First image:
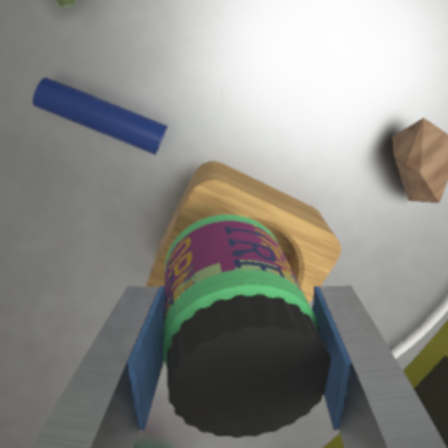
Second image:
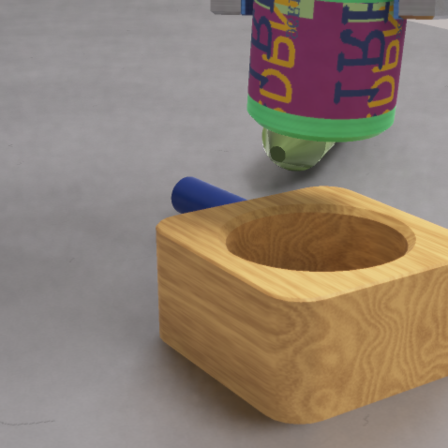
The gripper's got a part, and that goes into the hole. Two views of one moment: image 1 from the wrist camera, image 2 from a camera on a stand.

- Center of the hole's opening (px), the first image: [243, 275]
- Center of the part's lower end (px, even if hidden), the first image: [224, 266]
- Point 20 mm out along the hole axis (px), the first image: [247, 299]
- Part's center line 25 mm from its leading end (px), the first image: [233, 307]
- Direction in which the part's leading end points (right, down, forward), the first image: [-0.13, -0.36, 0.92]
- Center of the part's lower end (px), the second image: [319, 119]
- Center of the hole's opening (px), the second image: [316, 234]
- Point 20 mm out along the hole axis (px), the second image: [318, 164]
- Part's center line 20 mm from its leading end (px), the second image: [326, 49]
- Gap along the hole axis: 26.9 mm
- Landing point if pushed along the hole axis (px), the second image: [317, 210]
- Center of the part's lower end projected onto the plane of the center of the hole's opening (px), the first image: [222, 235]
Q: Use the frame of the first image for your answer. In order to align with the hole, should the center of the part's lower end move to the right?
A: Yes
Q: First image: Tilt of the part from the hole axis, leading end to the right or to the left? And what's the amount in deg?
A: 5.1° left
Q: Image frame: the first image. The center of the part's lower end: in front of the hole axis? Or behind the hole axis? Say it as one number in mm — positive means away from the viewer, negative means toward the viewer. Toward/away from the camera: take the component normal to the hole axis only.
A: -19.7
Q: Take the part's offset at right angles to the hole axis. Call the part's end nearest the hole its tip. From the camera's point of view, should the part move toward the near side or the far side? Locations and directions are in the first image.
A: Toward the far side.
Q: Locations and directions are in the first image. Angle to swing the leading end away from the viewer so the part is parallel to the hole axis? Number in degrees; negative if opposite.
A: 2.5
